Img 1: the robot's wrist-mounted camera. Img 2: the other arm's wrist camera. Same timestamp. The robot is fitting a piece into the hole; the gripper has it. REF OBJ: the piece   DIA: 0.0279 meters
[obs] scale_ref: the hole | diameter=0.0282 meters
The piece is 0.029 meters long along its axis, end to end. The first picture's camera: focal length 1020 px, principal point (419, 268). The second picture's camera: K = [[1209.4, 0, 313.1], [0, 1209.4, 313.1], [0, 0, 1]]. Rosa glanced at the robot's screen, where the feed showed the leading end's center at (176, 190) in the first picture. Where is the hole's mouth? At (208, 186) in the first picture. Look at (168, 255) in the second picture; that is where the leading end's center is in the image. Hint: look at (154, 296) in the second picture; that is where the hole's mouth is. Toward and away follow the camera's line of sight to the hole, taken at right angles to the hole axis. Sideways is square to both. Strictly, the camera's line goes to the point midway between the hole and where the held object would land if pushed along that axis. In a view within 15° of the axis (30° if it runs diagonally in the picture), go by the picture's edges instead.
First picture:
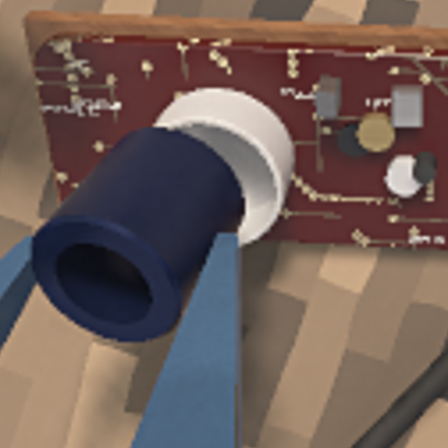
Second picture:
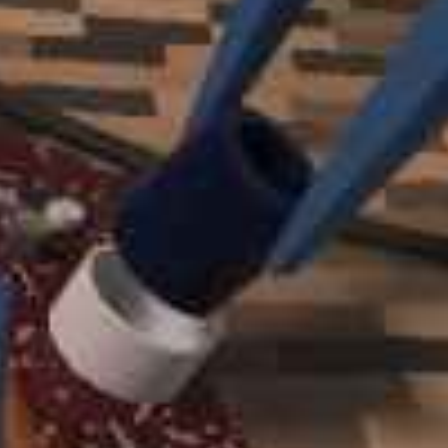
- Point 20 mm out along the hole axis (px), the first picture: (183, 237)
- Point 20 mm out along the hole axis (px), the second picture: (207, 223)
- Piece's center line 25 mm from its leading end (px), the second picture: (259, 176)
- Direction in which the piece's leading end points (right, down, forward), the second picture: [-0.70, 0.54, 0.46]
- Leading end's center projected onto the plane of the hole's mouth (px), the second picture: (134, 302)
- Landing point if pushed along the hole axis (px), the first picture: (192, 159)

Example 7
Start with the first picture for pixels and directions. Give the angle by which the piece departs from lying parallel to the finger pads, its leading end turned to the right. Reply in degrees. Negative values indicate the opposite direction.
14

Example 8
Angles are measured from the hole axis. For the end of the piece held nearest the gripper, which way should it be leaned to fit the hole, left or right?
right

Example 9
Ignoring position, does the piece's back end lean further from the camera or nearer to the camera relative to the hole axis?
Further

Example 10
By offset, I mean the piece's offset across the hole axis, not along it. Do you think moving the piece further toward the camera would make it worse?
Yes

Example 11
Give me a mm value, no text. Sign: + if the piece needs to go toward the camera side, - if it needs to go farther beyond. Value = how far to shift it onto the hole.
-4.1

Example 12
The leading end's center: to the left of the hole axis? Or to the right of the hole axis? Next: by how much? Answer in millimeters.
Left, 5.1 mm

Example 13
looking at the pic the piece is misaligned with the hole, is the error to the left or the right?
to the left

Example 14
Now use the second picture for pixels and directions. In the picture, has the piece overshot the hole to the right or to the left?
It has overshot to the left.

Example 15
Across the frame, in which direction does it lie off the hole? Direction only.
left

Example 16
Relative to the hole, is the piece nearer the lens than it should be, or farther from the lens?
Nearer
